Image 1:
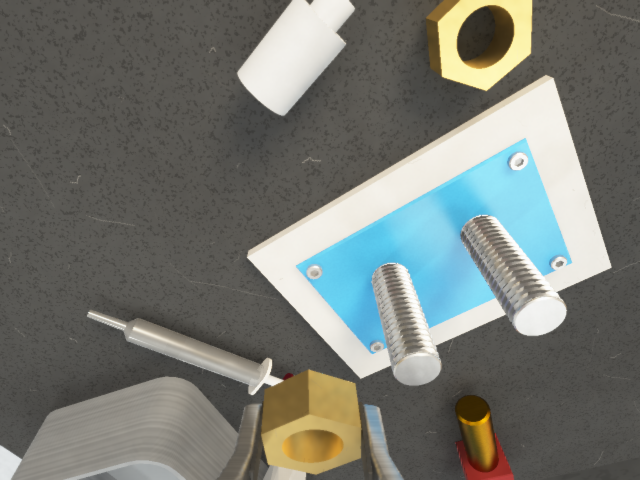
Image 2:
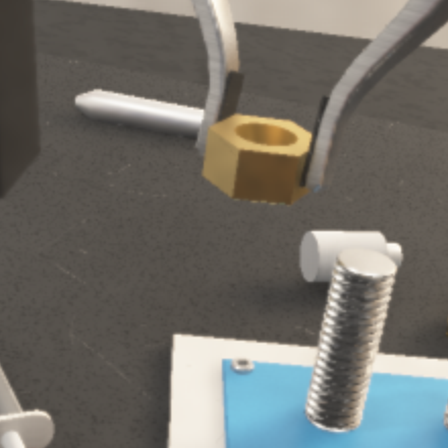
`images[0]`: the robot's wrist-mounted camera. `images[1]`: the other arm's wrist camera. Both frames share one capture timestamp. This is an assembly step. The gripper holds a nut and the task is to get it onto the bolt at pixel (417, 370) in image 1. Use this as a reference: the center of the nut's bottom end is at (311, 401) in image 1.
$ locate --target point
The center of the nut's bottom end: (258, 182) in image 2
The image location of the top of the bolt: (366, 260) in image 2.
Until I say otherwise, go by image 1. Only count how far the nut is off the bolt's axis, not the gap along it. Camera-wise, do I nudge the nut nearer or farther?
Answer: farther

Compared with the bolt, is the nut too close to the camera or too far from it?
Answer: Too close

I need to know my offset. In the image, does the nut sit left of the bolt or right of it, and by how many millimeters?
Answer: Left of it, 33 mm

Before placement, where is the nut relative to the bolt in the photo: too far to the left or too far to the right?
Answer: It's too far to the left.

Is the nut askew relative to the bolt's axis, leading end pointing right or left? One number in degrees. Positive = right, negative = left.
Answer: 0
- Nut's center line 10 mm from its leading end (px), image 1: (312, 433)
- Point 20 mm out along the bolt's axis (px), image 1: (435, 429)
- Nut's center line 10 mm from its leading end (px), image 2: (264, 147)
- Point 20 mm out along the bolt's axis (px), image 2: (382, 188)
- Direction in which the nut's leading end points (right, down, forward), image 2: [-0.17, 0.89, 0.43]
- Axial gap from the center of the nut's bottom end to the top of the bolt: 10 mm
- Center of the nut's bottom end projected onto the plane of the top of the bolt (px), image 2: (253, 217)
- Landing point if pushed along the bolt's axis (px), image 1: (310, 372)
